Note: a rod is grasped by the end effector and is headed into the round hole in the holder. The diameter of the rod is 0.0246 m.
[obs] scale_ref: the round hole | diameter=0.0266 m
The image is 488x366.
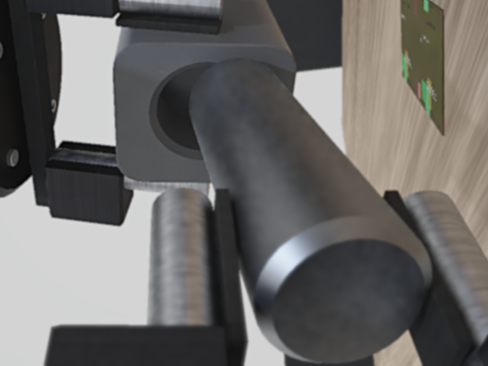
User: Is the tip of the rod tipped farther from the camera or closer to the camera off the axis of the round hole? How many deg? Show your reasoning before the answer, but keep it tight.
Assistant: Tip at (234, 101)
50 mm back along its center line: (290, 200)
If it were straight, that would be at (263, 232)
The difference has a component of 25.3 px closer to the camera
At about 4.26 px/mm, that's 25.3 / 4.26 = 5.9 mm
Its rear end leans asin(5.9 / 50) = 7° that way, so its tip points farther from the camera
=> farther, 7°
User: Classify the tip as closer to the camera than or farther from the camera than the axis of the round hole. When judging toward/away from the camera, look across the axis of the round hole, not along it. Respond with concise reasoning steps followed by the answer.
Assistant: Tip at (234, 101), round hole at (205, 113)
Gap along the axis ≈ 2.7 mm
Pushed straight in, it lands at (233, 96)
Its miss has a component of 12.6 px closer to the camera
Scale that way ≈ 3.26 px/mm
Offset = 12.6 / 3.26 = 3.9 mm
=> closer
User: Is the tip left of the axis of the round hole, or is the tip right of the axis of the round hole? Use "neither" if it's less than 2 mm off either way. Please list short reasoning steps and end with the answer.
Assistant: Tip at (234, 101), round hole at (205, 113)
Gap along the axis ≈ 2.7 mm
Pushed straight in, it lands at (233, 96)
Its miss has a component of 30.8 px right
Scale that way ≈ 3.75 px/mm
Offset = 30.8 / 3.75 = 8.2 mm
=> right
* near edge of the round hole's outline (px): (197, 69)
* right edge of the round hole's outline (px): (254, 105)
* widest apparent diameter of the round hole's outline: 98 px
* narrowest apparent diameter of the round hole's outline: 85 px
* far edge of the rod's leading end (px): (240, 136)
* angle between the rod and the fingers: 14°
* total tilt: 9°
